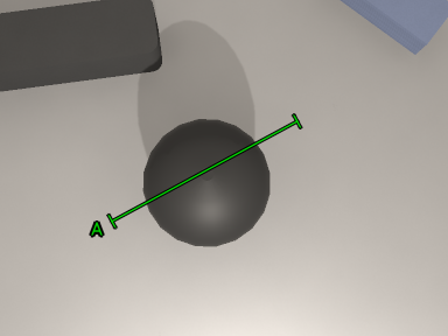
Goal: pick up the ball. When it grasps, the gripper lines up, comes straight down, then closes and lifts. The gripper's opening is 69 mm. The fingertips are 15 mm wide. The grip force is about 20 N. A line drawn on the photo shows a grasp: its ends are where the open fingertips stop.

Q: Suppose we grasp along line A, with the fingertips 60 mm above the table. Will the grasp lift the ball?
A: No
